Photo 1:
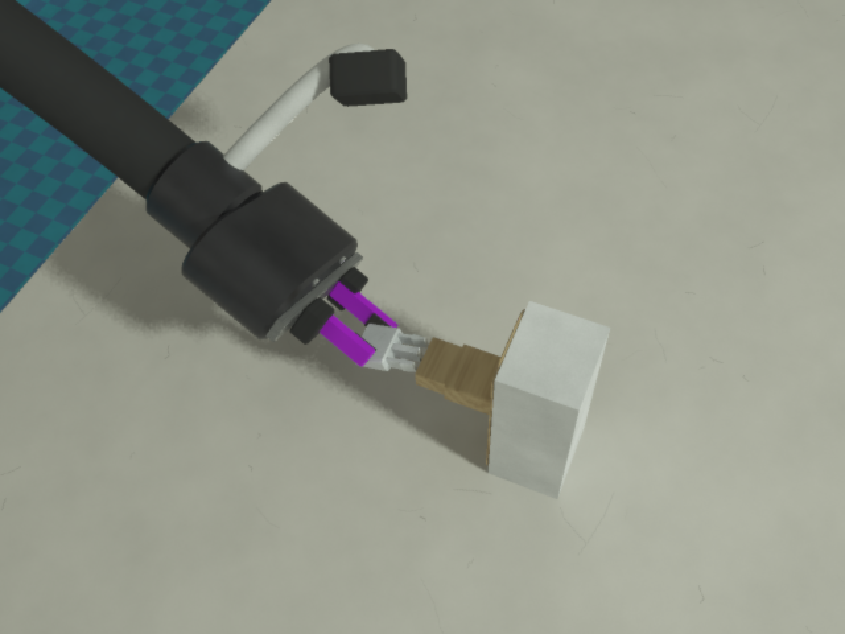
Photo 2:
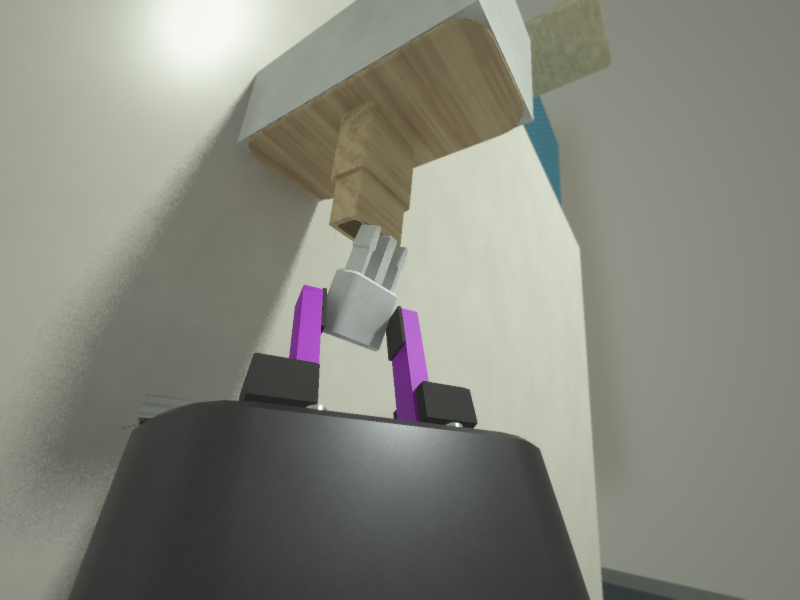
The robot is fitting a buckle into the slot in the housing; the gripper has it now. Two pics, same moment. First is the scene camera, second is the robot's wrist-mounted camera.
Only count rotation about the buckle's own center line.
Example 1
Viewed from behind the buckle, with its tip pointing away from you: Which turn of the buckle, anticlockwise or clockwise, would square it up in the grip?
anticlockwise
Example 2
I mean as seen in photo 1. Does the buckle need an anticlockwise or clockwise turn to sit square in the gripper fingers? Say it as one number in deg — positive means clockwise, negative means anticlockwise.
+30
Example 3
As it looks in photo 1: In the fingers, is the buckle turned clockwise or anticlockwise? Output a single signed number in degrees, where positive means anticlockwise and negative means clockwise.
+30
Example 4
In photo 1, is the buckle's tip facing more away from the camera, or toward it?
toward
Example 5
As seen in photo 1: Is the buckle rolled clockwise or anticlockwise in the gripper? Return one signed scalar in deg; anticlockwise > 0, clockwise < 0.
+30
